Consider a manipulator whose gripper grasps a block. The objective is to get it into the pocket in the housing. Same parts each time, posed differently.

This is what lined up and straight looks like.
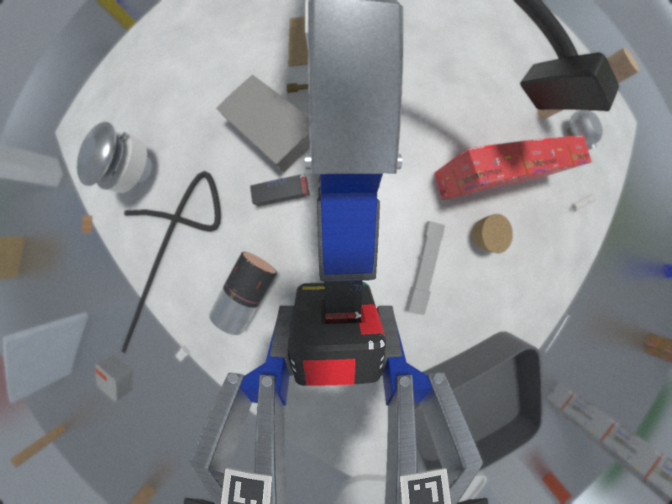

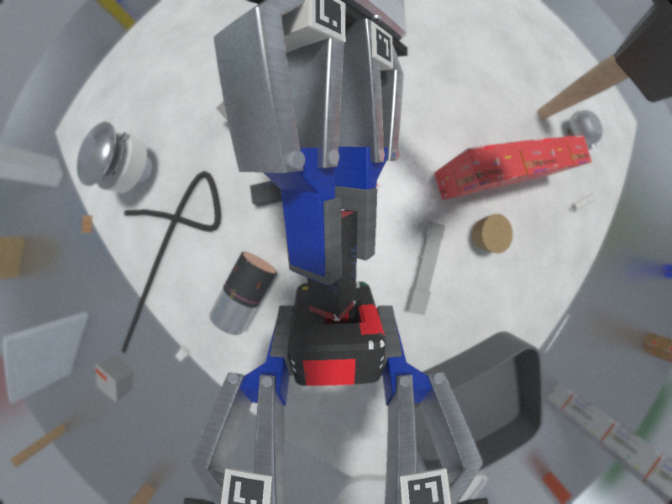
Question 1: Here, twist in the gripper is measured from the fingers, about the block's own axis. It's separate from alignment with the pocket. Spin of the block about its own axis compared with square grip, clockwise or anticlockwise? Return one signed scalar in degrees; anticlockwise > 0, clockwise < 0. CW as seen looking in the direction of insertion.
6
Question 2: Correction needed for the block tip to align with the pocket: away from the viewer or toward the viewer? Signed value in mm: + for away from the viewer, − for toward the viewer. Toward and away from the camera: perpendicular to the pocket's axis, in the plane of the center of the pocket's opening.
0.1
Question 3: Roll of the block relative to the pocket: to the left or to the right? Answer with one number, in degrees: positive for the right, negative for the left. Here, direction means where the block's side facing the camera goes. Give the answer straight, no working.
-34
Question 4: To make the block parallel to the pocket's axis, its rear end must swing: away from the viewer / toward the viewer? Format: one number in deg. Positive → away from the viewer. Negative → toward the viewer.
0
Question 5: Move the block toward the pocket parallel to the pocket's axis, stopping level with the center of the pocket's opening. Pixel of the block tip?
(333, 310)
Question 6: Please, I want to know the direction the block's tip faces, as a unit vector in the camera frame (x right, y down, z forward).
[0.01, 0.92, 0.40]
